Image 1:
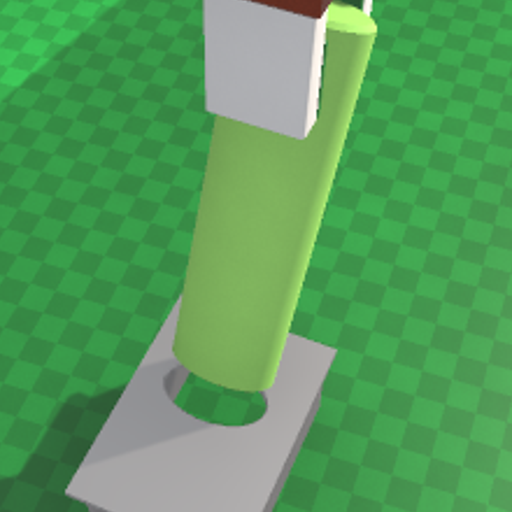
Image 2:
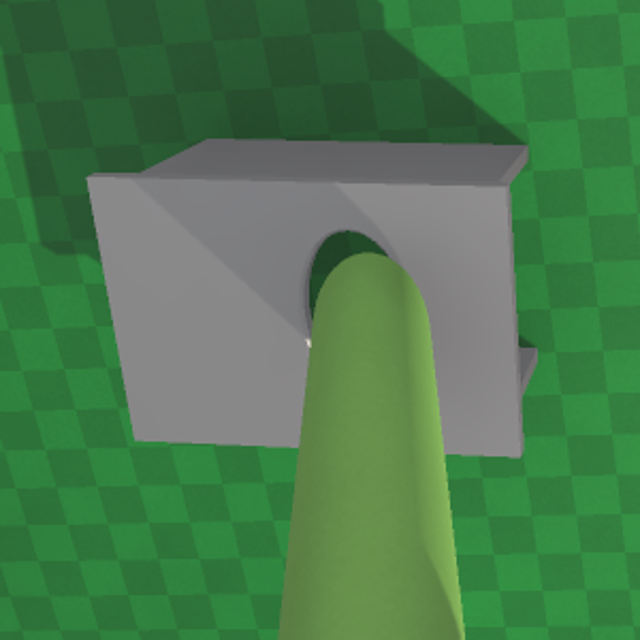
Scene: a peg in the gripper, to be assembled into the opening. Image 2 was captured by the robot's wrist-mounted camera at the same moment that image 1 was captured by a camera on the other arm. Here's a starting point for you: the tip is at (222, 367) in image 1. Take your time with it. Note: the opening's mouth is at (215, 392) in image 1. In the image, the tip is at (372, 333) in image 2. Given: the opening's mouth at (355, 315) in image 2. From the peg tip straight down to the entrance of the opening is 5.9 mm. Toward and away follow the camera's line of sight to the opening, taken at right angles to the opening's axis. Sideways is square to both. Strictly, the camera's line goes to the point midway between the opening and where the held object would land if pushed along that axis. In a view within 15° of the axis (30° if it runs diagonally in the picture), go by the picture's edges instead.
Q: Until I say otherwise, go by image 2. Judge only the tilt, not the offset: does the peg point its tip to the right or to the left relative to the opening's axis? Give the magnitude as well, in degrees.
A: left, 19°

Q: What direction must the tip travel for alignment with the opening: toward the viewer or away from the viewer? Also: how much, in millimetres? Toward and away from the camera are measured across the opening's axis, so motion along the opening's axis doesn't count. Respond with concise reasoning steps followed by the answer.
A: Image 2: tip at (372, 333), opening at (355, 315)
Image 1: tip at (222, 367), opening at (215, 392)
Let g be the gap along the axis, d the offset away from image 2's camera, and s the offset to the right in image 2
s ≈ 4.1 mm
In image 2 it looks 0.4 mm out along the axis: 0.58 g + 0.82 d - 0.02 s = 0.4
In image 1 it looks 7.0 mm out along the axis: 0.5 g - 0.81 d + 0.31 s = 7.0
Solving: g = 5.8 mm, d = -3.5 mm
Answer: away, 3.5 mm
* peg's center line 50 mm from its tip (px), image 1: (258, 214)
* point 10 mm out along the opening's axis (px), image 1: (213, 374)
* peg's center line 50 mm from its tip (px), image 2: (373, 553)
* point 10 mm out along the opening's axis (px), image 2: (330, 344)
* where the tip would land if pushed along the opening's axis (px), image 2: (386, 316)
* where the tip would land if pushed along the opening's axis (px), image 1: (222, 377)

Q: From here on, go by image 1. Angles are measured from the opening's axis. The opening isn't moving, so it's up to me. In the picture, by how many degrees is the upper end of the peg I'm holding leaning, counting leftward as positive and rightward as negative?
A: -13°

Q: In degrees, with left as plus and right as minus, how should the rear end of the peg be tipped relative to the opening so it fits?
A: +13°
